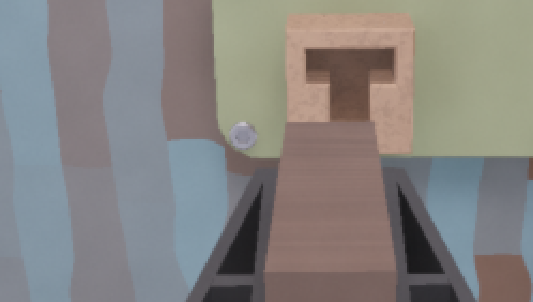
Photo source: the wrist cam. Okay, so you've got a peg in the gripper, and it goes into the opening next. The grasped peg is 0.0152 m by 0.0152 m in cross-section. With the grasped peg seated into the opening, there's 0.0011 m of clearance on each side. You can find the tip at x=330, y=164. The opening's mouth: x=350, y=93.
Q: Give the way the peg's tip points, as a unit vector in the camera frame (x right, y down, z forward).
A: [-0.01, -0.38, 0.92]

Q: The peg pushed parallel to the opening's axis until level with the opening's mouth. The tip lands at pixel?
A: x=329, y=123

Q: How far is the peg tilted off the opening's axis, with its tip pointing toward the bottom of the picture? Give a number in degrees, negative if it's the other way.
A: 0

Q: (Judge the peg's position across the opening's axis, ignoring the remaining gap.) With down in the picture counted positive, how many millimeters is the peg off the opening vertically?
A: 5.9 mm

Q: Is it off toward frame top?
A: No

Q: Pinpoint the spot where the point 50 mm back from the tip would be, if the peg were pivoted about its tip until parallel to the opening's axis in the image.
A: x=332, y=279

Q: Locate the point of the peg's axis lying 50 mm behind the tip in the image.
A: x=330, y=279

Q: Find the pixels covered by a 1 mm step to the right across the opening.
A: 5.1
